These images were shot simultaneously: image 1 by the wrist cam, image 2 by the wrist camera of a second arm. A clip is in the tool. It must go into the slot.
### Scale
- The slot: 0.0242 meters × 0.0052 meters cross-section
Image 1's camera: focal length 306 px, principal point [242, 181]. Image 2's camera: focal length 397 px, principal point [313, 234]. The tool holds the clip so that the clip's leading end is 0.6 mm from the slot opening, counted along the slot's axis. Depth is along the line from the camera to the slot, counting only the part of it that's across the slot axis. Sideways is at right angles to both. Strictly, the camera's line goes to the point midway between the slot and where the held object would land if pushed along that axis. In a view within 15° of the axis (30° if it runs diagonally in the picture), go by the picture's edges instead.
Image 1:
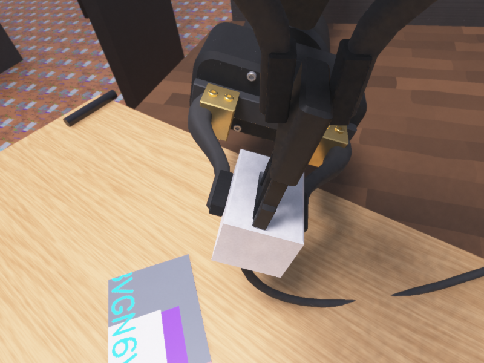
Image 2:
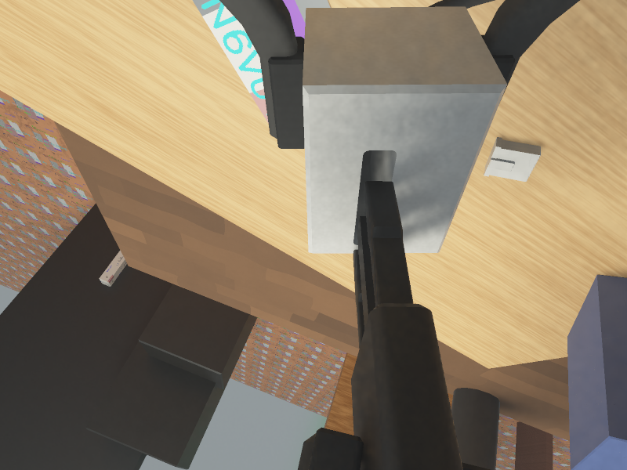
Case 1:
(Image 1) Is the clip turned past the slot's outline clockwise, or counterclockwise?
clockwise

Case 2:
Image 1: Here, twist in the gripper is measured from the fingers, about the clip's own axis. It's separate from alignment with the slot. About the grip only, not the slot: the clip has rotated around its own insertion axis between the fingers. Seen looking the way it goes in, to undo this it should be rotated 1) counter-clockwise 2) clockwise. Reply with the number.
1

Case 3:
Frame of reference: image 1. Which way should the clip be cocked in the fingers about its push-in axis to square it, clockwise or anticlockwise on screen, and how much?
anticlockwise, 6°

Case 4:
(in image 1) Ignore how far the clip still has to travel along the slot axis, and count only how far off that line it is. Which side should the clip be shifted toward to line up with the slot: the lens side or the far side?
the far side

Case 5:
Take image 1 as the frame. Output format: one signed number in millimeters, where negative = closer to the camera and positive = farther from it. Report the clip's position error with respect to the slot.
-4.3

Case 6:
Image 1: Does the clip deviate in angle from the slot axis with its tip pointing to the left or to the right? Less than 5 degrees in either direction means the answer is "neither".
neither

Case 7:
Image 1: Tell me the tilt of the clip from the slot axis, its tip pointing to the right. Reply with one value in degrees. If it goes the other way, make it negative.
0
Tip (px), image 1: [263, 203]
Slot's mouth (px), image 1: [263, 195]
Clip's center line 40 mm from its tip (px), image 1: [306, 106]
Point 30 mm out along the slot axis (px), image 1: [292, 129]
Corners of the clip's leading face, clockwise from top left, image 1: [260, 180], [272, 184], [265, 230], [251, 226]
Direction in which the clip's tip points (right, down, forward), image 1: [-0.23, 0.67, 0.71]
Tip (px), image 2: [370, 223]
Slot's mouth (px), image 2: [372, 204]
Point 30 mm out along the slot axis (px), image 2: [391, 373]
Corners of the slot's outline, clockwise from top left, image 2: [363, 150], [397, 150], [379, 245], [353, 245]
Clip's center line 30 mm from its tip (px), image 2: [388, 388]
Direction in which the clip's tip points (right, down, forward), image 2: [0.01, -0.78, 0.62]
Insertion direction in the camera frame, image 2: [0.01, -0.78, 0.62]
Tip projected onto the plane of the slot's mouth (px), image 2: [370, 220]
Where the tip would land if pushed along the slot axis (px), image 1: [262, 204]
